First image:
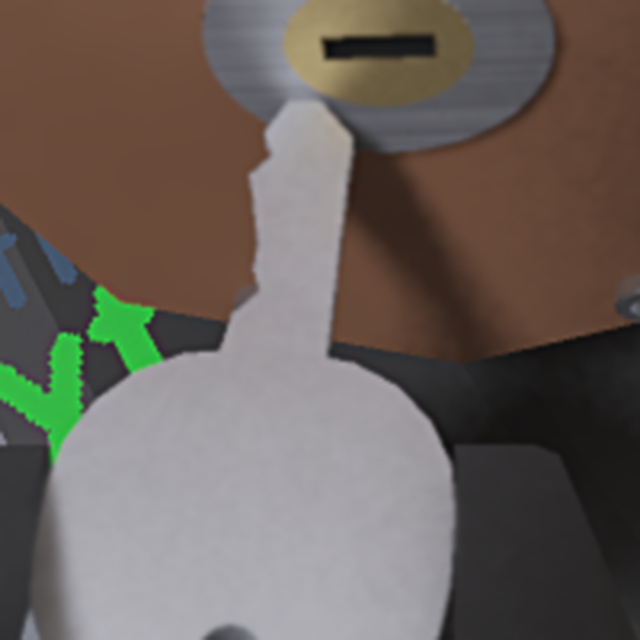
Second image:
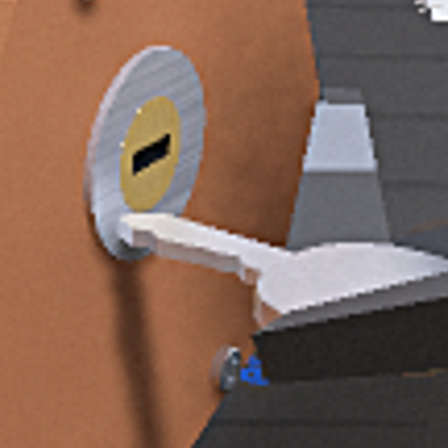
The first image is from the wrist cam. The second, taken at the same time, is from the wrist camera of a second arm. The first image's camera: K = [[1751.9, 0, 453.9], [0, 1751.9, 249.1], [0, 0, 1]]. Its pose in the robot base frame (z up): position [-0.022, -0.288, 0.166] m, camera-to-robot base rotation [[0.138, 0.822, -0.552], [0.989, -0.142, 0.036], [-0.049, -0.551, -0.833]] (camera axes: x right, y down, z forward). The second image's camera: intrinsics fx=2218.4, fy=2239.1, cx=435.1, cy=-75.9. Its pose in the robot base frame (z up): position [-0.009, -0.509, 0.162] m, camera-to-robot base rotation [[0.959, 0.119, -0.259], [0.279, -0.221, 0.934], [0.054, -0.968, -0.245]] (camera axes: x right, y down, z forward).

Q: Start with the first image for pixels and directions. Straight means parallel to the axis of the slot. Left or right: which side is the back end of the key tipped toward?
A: Left
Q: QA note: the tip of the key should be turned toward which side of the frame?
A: Left
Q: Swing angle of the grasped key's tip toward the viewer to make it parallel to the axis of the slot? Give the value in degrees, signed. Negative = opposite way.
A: -2
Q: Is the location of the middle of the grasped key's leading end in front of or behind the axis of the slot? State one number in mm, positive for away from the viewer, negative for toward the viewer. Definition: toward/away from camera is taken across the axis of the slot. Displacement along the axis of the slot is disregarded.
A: 7.1
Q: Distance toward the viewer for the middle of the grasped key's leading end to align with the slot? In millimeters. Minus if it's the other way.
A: 7.1
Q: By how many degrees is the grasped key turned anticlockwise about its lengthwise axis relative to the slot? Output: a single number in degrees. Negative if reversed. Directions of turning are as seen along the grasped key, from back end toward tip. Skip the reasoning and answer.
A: -3
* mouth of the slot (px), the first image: [379, 46]
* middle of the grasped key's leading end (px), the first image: [306, 109]
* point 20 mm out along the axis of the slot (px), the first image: [371, 288]
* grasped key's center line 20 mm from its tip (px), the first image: [273, 350]
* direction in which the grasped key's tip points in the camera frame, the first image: [0.07, -0.85, 0.52]
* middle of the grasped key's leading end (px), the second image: [124, 224]
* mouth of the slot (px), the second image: [150, 154]
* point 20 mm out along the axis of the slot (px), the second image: [306, 188]
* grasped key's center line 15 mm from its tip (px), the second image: [236, 258]
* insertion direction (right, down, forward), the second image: [-0.91, -0.15, 0.39]
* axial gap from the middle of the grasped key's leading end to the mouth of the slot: 0.3 mm
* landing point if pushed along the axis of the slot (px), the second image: [122, 223]
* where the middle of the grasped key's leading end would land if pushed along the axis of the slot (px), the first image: [306, 106]
